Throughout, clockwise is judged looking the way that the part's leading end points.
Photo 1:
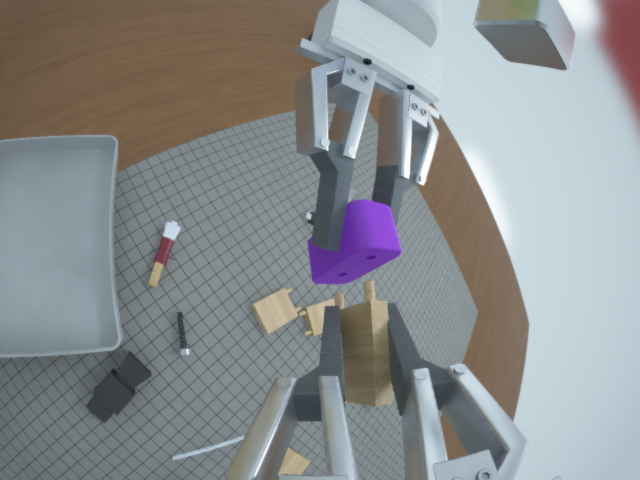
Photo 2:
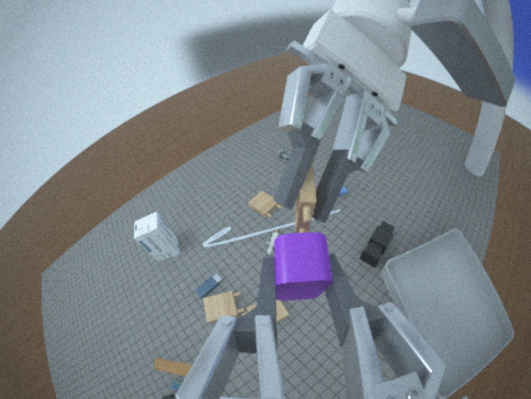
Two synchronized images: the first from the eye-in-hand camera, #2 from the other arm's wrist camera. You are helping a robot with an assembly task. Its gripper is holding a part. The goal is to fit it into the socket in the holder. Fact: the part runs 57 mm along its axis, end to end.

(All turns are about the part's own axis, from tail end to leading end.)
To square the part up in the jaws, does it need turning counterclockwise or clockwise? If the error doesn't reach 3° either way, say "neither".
Counterclockwise

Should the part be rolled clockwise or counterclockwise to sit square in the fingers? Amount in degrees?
31° counterclockwise
